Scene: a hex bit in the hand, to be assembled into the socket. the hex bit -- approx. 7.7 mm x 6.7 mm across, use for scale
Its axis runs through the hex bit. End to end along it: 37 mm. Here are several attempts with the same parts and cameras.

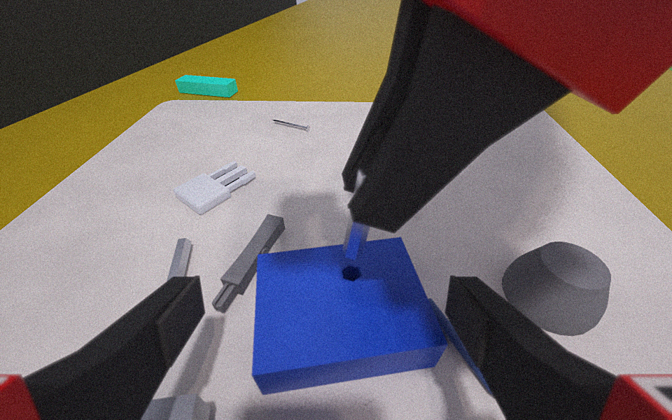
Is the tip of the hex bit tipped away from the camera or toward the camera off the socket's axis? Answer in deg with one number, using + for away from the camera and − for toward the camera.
-2
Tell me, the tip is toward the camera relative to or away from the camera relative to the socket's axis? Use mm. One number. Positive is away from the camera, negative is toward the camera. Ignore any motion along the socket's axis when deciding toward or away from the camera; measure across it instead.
0
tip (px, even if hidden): (352, 252)
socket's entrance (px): (351, 272)
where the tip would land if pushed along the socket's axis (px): (351, 272)

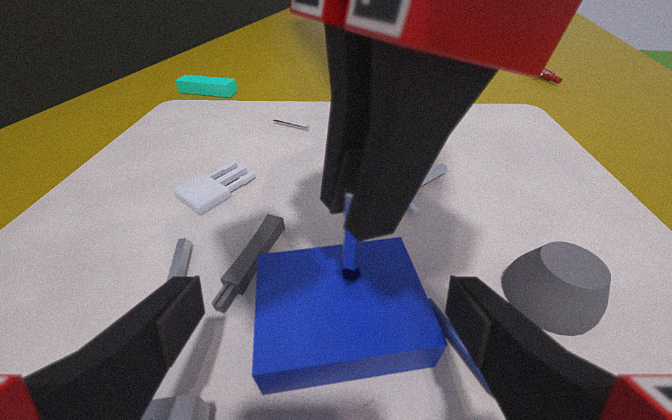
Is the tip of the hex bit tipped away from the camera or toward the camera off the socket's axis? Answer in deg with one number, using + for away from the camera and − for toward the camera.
0
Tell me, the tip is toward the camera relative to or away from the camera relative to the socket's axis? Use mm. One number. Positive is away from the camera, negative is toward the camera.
0
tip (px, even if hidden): (351, 262)
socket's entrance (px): (351, 272)
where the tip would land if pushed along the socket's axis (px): (351, 272)
